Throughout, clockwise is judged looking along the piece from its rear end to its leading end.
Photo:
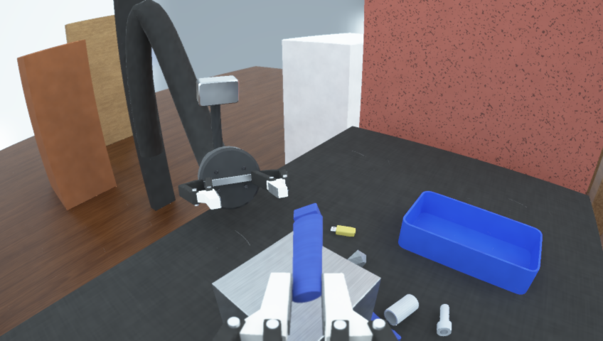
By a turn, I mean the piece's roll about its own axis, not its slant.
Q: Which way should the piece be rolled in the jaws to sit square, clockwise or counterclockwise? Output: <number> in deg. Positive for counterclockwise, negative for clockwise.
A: -22
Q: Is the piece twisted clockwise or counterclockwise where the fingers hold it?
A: counterclockwise
